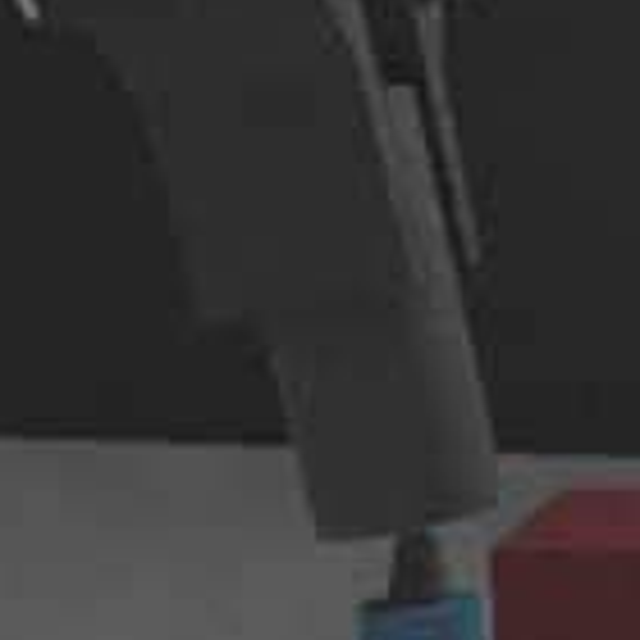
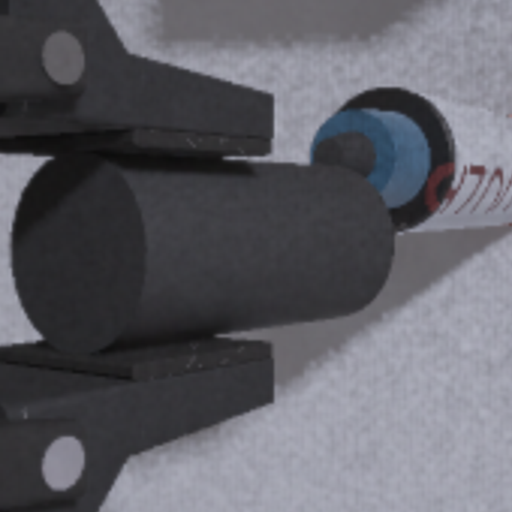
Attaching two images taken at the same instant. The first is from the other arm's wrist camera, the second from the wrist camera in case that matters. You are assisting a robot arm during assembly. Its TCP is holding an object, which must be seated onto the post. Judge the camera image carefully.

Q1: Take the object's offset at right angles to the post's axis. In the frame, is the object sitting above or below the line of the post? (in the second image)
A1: Below
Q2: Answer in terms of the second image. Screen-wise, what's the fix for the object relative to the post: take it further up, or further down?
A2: Take it further up on the screen.
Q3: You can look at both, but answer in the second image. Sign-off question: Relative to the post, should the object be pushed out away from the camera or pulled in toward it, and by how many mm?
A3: Out away from the camera, 2.4 mm
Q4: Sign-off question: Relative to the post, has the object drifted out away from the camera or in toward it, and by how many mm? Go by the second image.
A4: In toward the camera, 2.4 mm
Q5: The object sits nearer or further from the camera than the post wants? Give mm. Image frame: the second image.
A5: Nearer, 2.4 mm.
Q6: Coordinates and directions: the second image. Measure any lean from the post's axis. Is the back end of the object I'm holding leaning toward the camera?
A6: No.
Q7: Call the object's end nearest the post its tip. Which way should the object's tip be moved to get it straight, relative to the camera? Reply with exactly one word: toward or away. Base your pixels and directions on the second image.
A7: away
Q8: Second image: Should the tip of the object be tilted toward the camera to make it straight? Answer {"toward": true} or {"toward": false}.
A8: {"toward": false}
